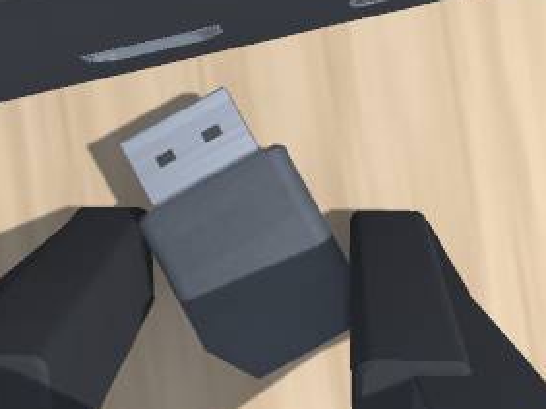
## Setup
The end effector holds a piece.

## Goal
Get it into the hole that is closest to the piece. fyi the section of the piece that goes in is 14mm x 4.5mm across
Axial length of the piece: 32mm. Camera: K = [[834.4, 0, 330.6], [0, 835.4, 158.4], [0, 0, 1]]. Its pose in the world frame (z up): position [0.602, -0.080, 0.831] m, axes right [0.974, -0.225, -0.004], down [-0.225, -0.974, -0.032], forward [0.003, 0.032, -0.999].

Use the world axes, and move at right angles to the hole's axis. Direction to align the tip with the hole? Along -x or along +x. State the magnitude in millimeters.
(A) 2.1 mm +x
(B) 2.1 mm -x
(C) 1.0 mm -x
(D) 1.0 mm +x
D
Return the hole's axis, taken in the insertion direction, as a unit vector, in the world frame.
[0.00, 1.00, 0.00]
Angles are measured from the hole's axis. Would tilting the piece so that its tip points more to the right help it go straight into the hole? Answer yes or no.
yes
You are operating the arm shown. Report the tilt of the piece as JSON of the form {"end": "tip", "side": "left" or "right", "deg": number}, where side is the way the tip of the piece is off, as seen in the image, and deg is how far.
{"end": "tip", "side": "left", "deg": 16}
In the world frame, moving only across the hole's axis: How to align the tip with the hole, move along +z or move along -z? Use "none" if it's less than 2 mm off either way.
+z
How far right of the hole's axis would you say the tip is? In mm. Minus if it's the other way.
0.5
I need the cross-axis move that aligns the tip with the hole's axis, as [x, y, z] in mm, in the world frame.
[1.0, 0.0, 8.4]
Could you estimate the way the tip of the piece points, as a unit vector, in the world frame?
[-0.27, 0.96, 0.02]
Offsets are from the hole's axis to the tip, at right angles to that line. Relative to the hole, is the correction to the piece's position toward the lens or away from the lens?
Toward the lens
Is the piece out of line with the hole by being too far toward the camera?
No
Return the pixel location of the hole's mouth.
(155, 45)
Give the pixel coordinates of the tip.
(174, 115)
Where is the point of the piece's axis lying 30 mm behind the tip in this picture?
(294, 333)
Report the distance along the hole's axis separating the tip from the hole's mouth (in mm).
7.0 mm
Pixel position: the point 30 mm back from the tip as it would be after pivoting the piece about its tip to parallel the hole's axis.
(229, 359)
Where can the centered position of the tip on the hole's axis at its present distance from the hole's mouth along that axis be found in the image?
(168, 106)
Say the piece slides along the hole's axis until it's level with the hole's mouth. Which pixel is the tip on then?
(162, 59)
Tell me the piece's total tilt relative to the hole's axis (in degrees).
16°
